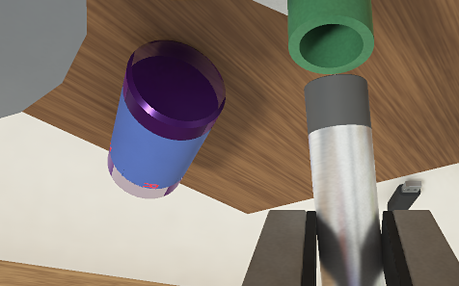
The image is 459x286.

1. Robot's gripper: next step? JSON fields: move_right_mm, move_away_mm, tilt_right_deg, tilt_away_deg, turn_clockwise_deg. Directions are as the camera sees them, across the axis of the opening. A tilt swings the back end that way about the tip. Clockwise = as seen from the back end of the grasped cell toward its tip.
{"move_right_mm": -0.5, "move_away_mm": 0.8, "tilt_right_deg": -2, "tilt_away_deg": -16, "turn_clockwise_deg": 0}
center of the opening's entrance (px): x=331, y=47
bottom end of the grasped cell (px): x=335, y=84
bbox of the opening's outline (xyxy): [299, 23, 363, 67]
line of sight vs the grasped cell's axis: 71°
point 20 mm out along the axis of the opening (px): x=334, y=124
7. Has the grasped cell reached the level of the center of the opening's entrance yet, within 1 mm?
no
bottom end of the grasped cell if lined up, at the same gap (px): x=333, y=87
